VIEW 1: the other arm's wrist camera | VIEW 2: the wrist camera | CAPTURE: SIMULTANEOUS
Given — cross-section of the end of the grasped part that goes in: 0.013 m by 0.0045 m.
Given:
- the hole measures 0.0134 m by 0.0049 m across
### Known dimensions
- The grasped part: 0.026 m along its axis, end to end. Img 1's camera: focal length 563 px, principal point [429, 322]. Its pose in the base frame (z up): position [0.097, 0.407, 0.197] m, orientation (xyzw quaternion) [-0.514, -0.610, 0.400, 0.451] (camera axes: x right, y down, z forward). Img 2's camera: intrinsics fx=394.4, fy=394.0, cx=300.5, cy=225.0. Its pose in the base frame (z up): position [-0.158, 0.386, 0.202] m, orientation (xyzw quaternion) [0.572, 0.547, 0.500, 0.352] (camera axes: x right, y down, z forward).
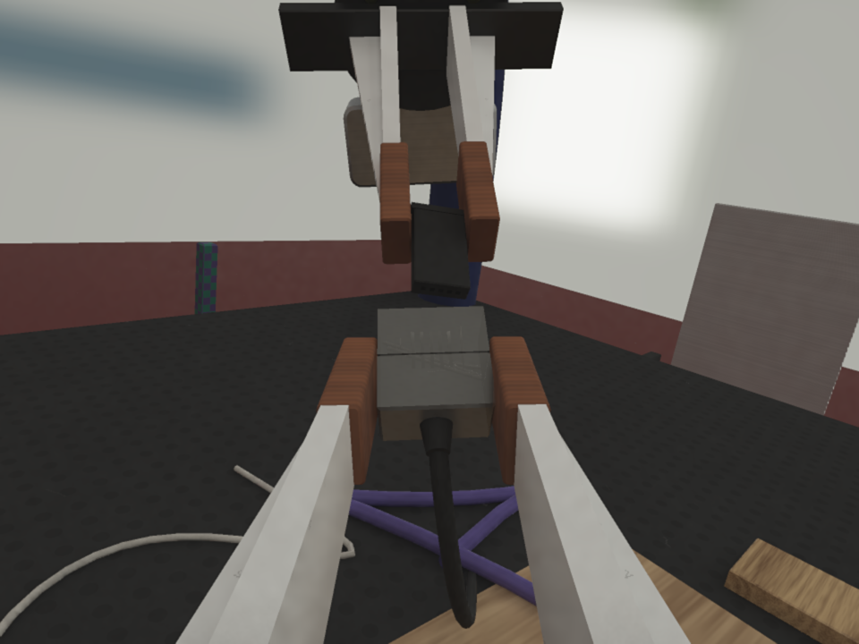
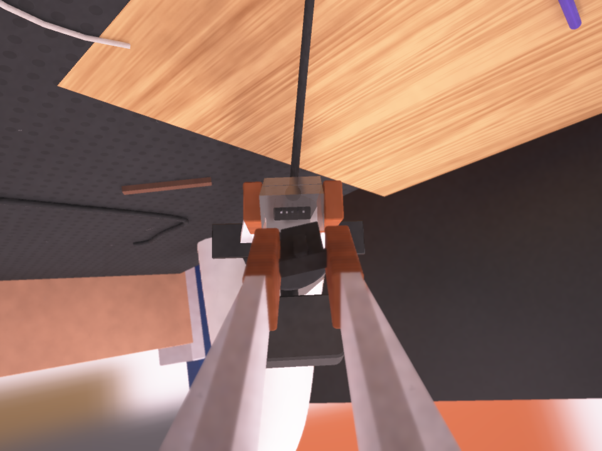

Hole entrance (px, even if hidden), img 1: [430, 327]
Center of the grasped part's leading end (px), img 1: [440, 290]
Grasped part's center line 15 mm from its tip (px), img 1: [438, 244]
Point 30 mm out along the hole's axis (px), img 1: [424, 232]
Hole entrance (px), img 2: [292, 213]
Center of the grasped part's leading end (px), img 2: [300, 230]
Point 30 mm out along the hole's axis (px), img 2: [290, 249]
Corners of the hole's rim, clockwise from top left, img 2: [273, 207], [310, 206], [311, 219], [274, 220]
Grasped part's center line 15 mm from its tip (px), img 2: [302, 248]
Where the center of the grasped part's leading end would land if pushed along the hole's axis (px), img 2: [300, 223]
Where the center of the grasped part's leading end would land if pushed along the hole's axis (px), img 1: [442, 316]
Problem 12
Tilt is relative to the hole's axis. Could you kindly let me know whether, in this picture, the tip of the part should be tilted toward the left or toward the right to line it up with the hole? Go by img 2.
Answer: The tip should be tilted toward the right.
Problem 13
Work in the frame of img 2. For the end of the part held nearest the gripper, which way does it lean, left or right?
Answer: right
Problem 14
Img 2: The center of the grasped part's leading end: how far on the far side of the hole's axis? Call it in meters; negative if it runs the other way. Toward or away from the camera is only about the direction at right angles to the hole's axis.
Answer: 0.004
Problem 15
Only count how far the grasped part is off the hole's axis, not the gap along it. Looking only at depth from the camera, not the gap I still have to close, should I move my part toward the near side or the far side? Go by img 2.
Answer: Toward the near side.
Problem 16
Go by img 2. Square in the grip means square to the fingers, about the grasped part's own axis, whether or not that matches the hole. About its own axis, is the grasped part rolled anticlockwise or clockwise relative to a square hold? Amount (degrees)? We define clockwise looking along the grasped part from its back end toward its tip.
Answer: 11° anticlockwise
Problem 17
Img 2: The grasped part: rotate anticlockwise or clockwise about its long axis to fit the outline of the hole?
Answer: Clockwise
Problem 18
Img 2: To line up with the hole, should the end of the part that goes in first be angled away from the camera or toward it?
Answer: toward
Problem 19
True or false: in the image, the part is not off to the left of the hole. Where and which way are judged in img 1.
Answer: True
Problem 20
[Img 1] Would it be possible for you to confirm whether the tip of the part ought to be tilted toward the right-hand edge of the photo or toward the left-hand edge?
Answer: It ought to be tilted toward the right-hand edge.
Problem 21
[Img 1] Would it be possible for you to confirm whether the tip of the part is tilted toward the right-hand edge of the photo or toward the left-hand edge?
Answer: It is tilted toward the left-hand edge.
